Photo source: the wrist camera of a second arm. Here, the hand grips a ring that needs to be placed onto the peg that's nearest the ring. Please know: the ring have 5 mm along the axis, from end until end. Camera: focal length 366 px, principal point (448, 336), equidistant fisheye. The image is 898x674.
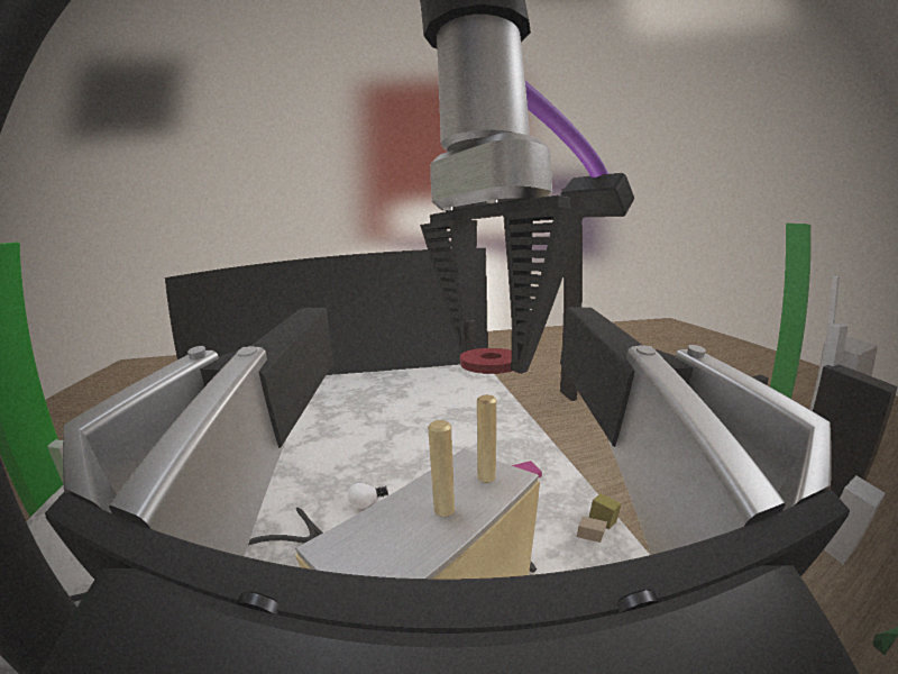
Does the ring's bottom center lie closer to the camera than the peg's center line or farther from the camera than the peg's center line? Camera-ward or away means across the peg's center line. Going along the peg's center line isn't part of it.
farther
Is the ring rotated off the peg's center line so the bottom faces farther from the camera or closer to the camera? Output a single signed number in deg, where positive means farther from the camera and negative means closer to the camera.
-1
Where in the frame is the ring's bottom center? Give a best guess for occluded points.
(490, 364)
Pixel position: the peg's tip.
(486, 397)
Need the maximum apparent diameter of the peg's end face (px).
16 px
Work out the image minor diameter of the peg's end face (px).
6 px
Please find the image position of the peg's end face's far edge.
(486, 394)
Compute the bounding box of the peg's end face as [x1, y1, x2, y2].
[478, 394, 494, 400]
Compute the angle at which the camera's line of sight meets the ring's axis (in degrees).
73°
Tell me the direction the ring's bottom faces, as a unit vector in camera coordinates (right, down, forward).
[0.03, 0.97, 0.22]
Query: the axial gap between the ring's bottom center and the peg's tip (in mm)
18.7 mm
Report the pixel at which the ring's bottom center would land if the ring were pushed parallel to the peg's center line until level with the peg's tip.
(490, 395)
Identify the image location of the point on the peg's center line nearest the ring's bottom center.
(486, 365)
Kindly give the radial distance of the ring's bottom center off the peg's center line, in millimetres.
3.5 mm
